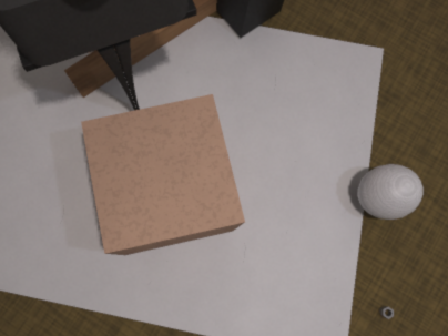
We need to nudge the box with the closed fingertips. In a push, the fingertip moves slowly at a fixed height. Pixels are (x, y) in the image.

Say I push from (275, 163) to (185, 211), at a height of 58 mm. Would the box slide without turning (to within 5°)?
No.
